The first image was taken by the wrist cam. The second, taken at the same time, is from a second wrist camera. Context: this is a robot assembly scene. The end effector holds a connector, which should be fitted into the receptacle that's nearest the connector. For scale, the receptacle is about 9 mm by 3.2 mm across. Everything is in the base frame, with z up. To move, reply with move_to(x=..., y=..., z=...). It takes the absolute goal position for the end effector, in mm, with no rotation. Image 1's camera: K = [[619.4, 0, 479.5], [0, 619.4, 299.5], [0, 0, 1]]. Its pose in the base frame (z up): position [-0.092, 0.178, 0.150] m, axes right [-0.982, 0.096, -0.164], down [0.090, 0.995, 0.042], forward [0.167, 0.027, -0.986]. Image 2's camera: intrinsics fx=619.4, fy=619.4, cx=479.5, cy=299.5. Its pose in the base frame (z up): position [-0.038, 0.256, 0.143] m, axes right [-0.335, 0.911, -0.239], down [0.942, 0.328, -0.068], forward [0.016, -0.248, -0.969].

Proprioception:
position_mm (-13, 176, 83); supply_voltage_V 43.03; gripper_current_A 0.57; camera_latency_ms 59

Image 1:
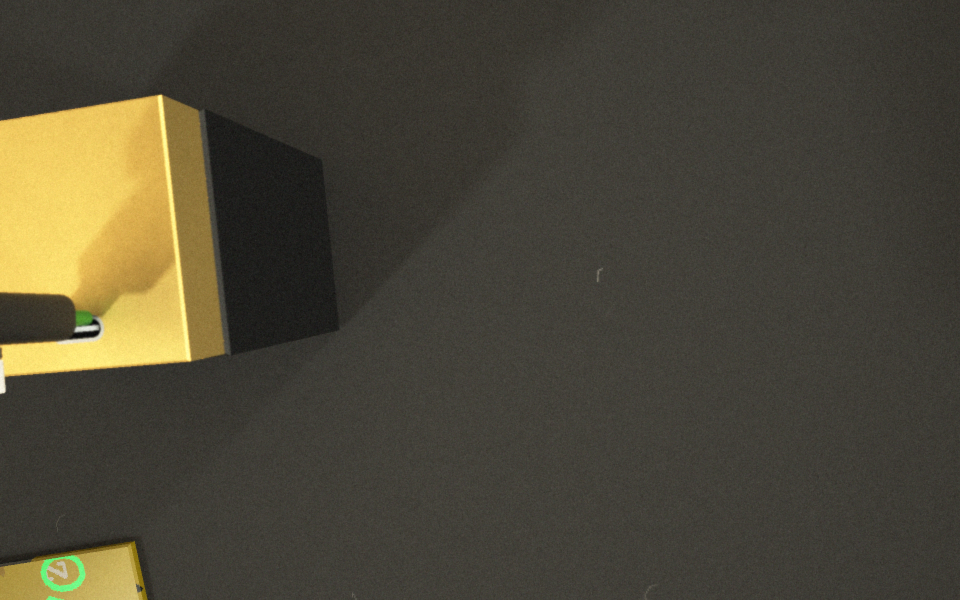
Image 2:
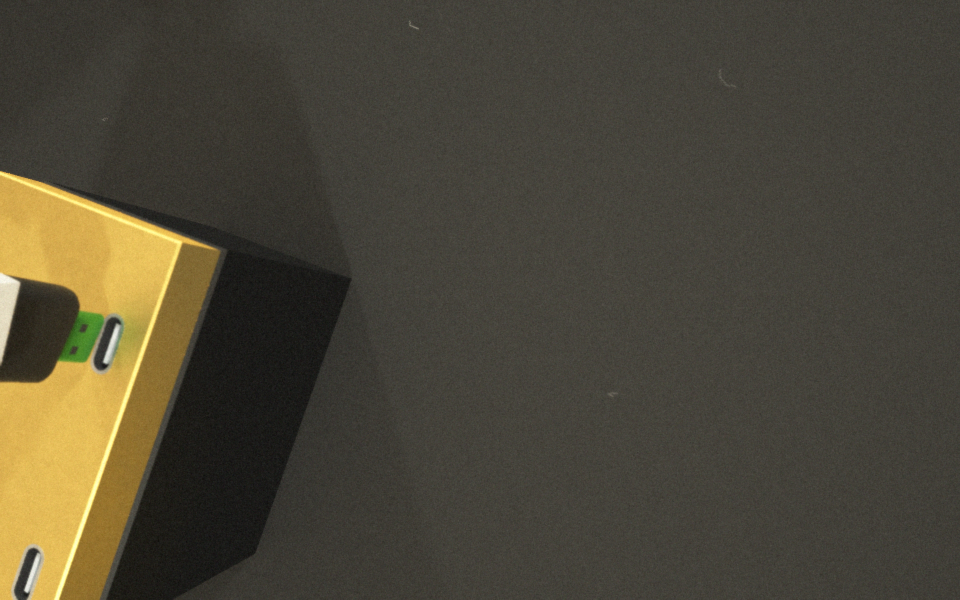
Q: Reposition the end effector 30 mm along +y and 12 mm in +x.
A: move_to(x=-1, y=206, z=83)
